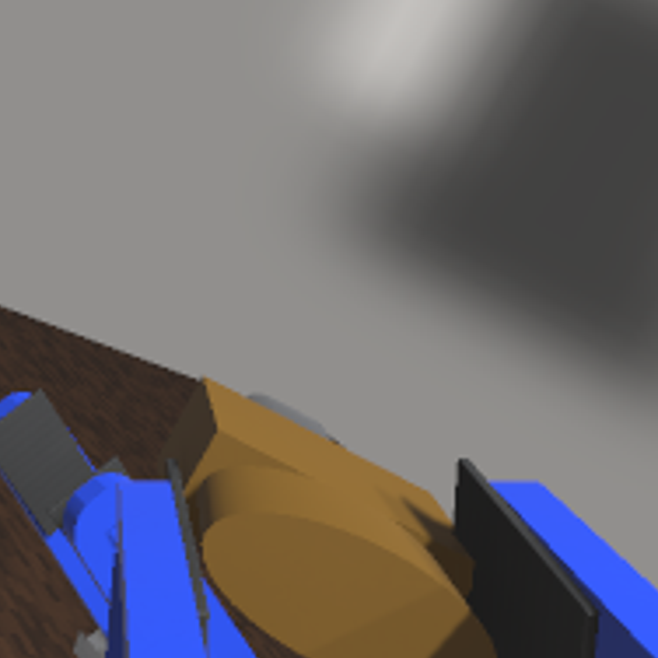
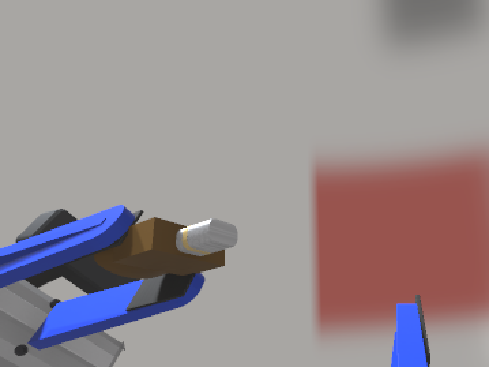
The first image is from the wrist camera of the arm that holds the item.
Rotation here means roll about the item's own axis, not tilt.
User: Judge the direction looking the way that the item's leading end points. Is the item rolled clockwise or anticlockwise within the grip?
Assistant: Clockwise
